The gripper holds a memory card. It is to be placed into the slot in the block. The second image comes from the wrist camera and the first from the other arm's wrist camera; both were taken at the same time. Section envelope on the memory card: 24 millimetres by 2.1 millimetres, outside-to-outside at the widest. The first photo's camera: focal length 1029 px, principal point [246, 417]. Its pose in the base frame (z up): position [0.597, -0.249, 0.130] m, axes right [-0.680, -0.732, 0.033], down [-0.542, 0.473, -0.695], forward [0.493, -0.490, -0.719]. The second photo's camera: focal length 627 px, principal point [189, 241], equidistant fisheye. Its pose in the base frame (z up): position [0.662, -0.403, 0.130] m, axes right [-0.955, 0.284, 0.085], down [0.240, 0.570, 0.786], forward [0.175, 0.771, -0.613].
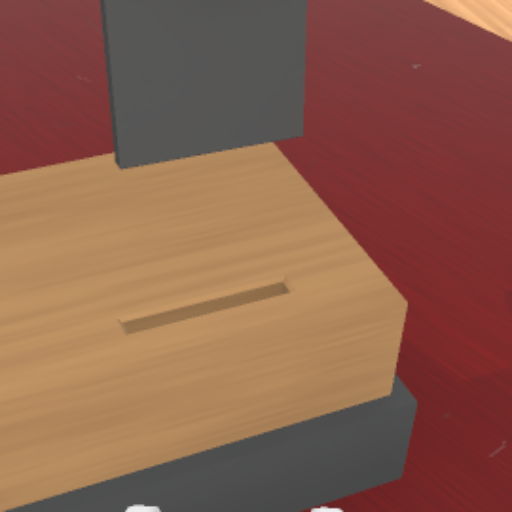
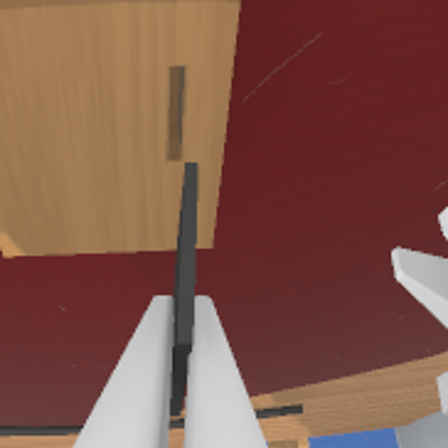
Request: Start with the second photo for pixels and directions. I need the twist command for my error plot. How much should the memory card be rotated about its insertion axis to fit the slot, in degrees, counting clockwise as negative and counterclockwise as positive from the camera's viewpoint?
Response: 2°
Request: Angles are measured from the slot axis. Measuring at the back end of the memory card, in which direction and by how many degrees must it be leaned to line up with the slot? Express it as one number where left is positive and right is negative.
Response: -7°
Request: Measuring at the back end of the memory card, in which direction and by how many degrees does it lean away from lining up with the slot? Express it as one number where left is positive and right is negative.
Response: +7°
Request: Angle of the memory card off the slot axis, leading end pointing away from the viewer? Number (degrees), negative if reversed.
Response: 1
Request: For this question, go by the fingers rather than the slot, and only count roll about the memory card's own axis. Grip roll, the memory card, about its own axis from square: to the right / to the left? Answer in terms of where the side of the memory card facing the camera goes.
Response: right
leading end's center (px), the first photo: [211, 149]
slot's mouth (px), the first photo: [208, 303]
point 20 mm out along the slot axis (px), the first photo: [209, 182]
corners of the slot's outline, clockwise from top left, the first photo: [121, 319], [282, 278], [291, 289], [128, 331]
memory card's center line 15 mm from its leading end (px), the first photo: [207, 27]
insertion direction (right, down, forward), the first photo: [-0.03, 0.69, 0.72]
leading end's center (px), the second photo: [186, 212]
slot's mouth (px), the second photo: [176, 118]
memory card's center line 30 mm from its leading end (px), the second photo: [179, 371]
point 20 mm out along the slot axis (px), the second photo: [184, 193]
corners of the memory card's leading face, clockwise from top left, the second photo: [185, 161], [198, 162], [187, 255], [175, 254]
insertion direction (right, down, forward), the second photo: [-0.08, -0.79, 0.61]
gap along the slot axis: 25 mm
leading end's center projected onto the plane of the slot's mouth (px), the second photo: [176, 117]
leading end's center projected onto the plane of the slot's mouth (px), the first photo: [209, 303]
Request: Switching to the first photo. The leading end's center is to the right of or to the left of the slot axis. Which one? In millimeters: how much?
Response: 0 mm
